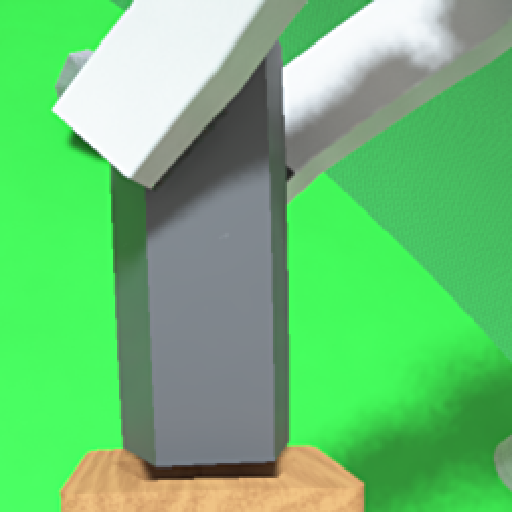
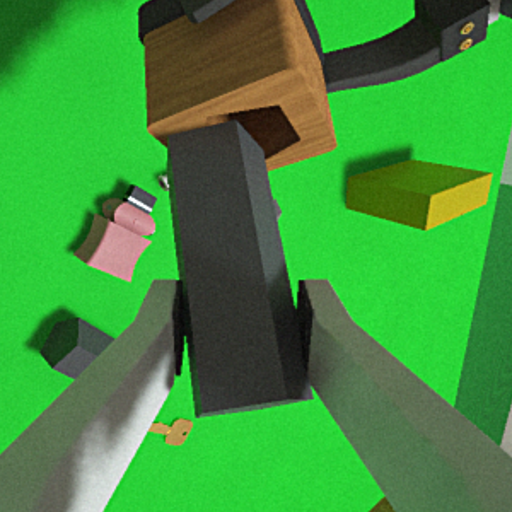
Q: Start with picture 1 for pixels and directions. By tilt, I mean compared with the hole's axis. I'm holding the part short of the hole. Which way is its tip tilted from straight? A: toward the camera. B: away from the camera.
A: B
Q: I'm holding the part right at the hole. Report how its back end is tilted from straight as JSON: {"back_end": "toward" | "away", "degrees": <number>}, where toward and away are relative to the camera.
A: {"back_end": "toward", "degrees": 3}
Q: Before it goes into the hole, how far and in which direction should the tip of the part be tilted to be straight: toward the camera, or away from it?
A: 3° toward the camera
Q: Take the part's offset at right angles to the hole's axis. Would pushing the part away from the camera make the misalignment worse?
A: Yes
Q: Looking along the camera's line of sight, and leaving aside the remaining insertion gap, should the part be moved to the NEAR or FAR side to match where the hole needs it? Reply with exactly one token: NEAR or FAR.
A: NEAR
